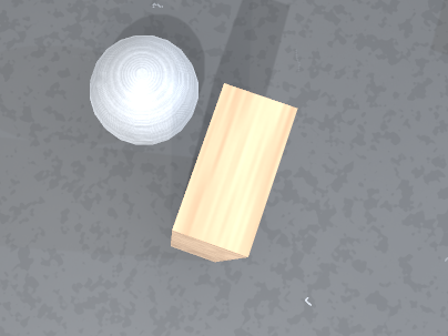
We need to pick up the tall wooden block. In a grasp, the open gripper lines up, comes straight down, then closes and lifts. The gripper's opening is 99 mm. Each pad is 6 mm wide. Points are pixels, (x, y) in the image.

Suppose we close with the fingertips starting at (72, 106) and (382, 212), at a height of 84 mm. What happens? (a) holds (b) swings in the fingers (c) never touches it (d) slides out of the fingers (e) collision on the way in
a
